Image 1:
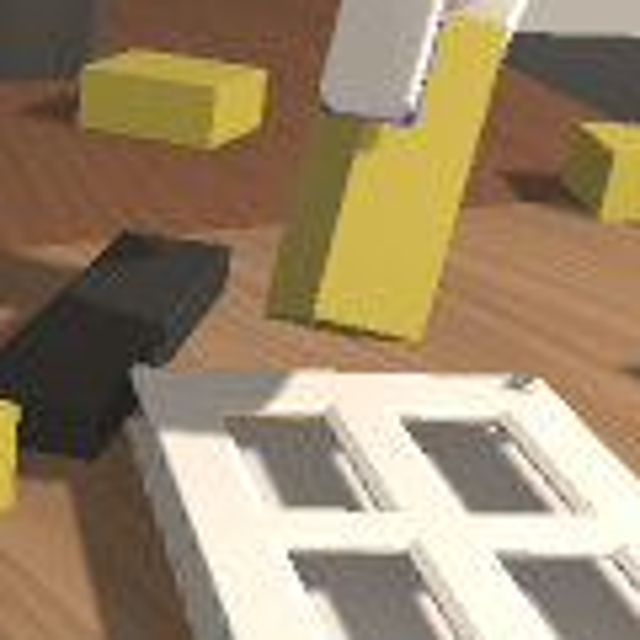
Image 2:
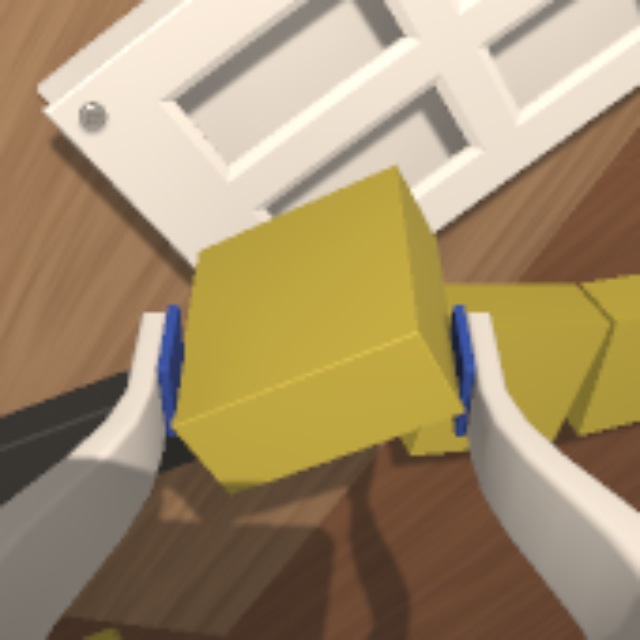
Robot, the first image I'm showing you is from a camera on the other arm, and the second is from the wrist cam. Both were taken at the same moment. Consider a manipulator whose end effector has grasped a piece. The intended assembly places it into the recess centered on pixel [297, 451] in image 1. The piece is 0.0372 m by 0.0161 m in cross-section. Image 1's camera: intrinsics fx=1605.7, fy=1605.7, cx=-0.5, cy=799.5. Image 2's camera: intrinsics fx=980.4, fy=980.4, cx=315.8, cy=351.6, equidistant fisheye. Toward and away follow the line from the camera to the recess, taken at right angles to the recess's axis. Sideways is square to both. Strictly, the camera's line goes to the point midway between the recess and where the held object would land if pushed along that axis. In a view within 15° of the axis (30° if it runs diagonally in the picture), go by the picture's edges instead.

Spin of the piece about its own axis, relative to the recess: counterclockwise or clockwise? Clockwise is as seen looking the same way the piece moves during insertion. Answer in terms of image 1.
Clockwise

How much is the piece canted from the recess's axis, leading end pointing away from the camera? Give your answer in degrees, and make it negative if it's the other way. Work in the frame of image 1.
-20

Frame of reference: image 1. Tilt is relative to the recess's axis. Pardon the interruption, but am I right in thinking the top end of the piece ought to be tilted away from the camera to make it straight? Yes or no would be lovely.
No

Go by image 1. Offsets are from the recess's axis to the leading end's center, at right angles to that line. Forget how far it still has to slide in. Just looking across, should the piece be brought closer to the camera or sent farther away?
closer

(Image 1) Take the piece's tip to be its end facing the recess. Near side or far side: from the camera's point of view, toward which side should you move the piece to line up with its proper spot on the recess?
Near side

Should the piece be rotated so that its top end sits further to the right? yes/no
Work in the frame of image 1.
no

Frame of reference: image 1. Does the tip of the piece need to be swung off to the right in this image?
Yes.

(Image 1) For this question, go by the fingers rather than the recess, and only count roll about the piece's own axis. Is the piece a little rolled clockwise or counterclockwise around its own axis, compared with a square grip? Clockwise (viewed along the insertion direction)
Counterclockwise

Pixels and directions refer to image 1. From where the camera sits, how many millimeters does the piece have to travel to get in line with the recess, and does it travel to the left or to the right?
2.7 mm, to the left

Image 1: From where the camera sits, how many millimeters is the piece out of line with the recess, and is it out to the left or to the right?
2.7 mm, to the right

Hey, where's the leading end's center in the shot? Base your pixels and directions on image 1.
[335, 329]

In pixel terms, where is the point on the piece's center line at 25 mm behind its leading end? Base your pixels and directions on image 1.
[381, 158]

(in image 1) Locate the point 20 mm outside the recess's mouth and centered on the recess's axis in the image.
[318, 320]

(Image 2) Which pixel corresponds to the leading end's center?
[316, 243]

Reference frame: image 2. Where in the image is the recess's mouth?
[372, 178]

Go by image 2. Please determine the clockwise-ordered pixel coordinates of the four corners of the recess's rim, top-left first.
[266, 211], [436, 86], [472, 149], [312, 266]

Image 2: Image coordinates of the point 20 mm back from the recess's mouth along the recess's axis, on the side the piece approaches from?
[418, 236]

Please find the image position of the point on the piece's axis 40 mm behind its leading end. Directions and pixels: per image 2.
[316, 408]

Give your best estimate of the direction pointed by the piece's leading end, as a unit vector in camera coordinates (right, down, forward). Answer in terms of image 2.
[0.00, -0.65, 0.76]

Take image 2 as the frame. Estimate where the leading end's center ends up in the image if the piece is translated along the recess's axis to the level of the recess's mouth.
[289, 202]

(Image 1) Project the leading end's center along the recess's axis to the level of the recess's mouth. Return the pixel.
[320, 416]

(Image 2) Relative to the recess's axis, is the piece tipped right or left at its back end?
Left
